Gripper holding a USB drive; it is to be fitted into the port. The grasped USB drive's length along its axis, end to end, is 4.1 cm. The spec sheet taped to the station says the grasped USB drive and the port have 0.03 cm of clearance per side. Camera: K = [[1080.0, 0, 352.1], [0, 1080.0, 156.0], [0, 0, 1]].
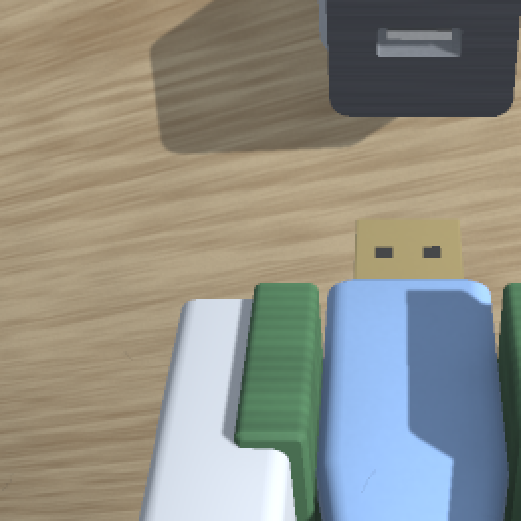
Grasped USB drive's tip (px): [407, 232]
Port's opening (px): [419, 43]
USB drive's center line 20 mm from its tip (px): [409, 364]
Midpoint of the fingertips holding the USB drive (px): [409, 361]
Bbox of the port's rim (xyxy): [377, 28, 462, 57]
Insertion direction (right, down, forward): [0.03, -0.57, 0.82]
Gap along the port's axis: 43.6 mm
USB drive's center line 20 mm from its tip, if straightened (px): [409, 355]
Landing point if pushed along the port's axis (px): [404, 49]
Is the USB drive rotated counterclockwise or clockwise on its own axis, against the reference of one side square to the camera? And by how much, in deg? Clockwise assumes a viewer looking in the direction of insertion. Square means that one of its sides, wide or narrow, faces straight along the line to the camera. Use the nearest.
1° clockwise
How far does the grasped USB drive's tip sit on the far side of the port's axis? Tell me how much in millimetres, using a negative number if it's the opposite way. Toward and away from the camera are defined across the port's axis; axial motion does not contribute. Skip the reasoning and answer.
+1.0
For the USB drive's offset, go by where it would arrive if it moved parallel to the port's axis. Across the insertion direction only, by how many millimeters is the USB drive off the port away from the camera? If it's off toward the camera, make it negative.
+1.0 mm
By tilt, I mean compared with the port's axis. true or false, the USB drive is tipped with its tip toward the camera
true
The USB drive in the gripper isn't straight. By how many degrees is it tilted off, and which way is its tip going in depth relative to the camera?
4°, tip toward the camera
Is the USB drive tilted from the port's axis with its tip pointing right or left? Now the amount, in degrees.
0°
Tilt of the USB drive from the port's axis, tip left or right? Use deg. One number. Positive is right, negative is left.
0
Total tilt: 4°
